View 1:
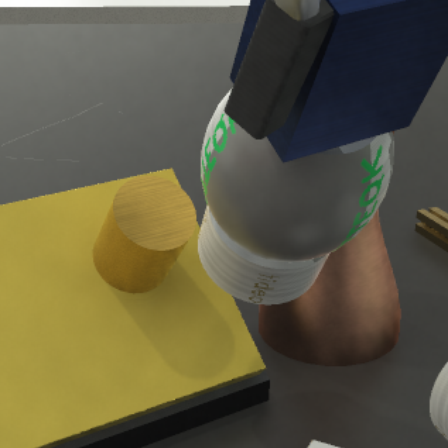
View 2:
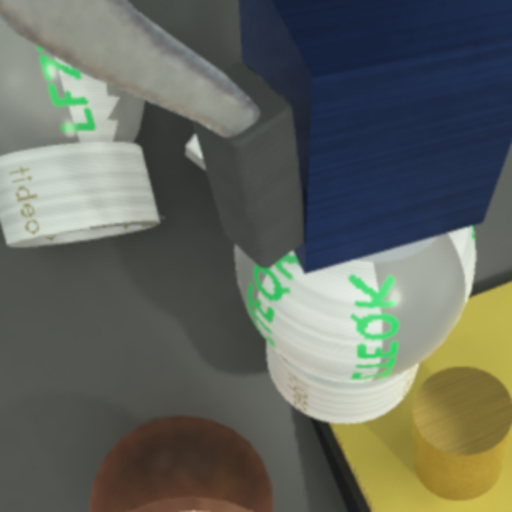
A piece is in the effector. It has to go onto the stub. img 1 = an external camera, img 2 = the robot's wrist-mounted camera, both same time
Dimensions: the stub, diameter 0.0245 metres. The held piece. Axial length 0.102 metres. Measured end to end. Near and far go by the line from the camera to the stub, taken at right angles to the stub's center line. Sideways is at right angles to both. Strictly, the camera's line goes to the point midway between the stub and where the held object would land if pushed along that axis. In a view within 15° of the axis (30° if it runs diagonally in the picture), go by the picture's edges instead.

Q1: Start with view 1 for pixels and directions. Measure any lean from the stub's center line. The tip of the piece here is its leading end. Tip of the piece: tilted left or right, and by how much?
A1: Right by 9°
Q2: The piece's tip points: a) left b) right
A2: b
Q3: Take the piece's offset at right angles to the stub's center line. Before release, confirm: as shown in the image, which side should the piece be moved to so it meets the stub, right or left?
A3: Left
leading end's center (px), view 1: (259, 250)
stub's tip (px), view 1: (155, 212)
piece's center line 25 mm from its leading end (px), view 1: (280, 197)
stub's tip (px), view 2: (463, 409)
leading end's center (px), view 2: (343, 356)
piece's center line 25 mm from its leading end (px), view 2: (351, 300)
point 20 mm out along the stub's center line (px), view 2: (468, 366)
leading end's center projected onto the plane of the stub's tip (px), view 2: (345, 370)
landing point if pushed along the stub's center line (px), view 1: (251, 261)
